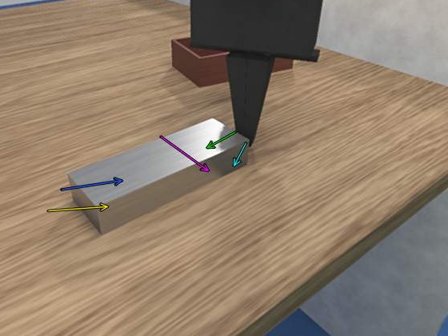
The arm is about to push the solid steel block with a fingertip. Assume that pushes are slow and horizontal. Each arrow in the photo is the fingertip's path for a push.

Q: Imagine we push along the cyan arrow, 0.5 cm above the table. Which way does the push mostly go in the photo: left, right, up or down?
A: down

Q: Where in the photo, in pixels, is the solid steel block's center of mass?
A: [164, 168]

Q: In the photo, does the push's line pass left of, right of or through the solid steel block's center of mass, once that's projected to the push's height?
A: Right of it

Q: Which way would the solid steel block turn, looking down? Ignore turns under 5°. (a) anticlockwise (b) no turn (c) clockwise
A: c
